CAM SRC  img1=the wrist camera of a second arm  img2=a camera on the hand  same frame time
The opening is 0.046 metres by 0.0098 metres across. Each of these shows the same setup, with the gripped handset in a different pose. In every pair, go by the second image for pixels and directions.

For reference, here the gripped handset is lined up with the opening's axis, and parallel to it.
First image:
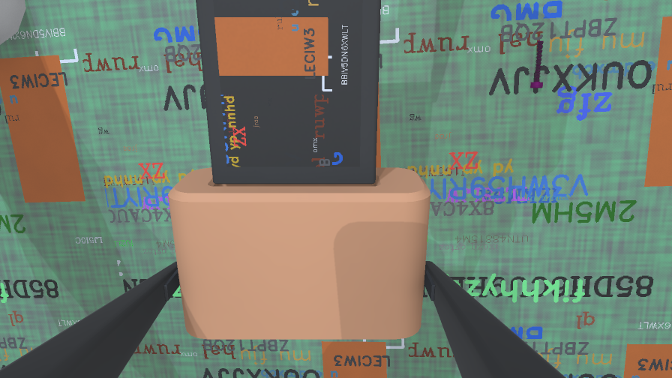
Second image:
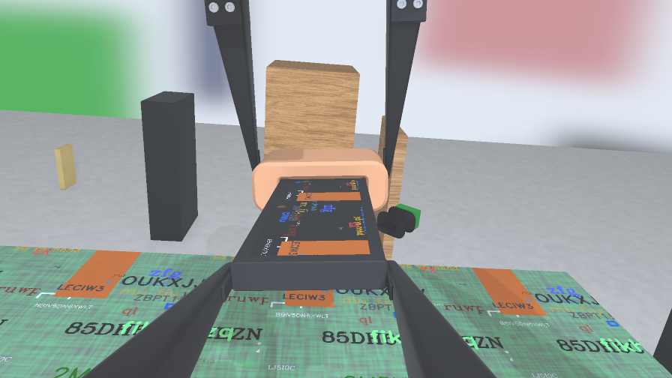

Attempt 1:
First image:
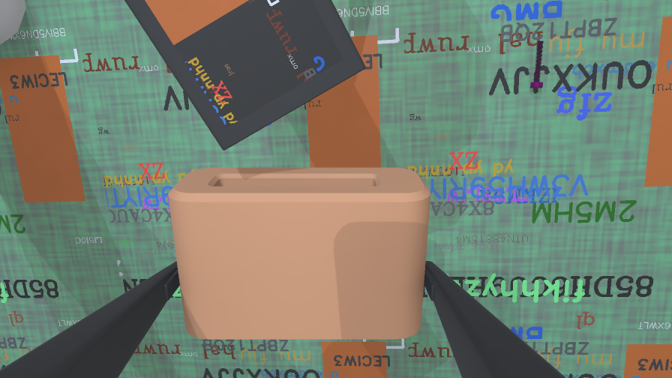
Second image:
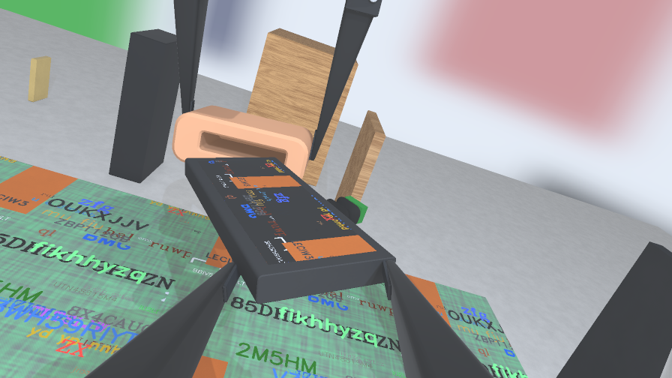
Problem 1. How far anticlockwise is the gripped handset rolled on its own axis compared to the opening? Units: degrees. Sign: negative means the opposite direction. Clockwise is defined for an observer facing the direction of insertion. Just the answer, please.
+7
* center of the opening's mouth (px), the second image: (242, 150)
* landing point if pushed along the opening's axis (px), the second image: (241, 158)

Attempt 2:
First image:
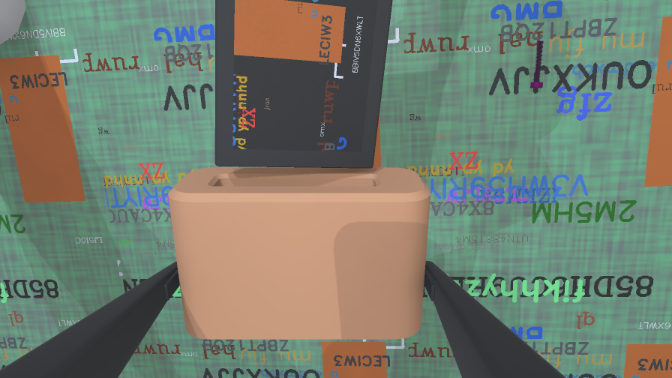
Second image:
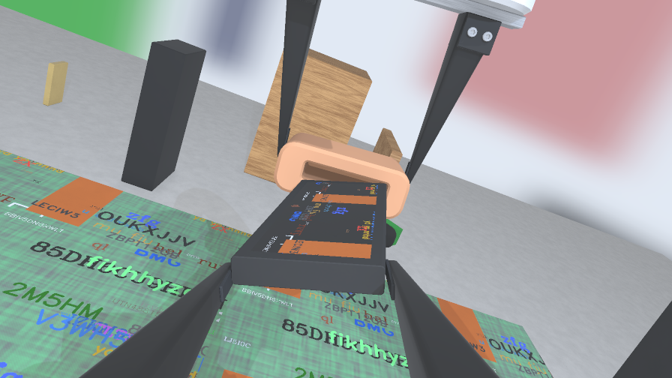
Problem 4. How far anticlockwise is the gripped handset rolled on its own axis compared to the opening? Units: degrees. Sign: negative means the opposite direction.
+14
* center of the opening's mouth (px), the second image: (344, 181)
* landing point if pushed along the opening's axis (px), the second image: (343, 188)

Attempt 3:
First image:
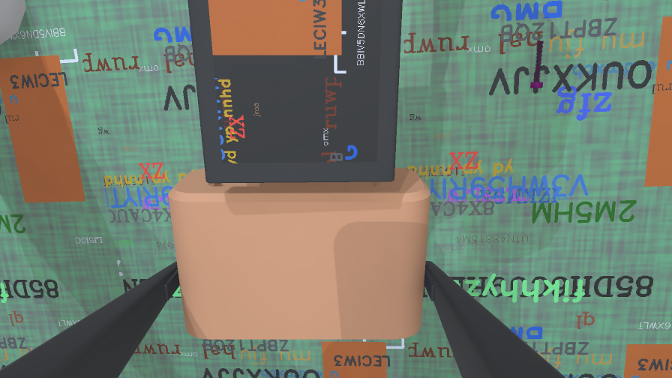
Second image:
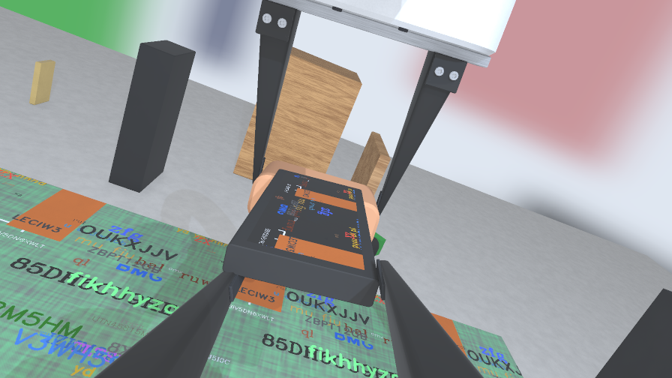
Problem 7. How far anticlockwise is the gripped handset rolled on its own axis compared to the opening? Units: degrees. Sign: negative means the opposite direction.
+2
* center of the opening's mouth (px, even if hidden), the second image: (316, 213)
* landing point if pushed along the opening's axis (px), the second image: (319, 184)
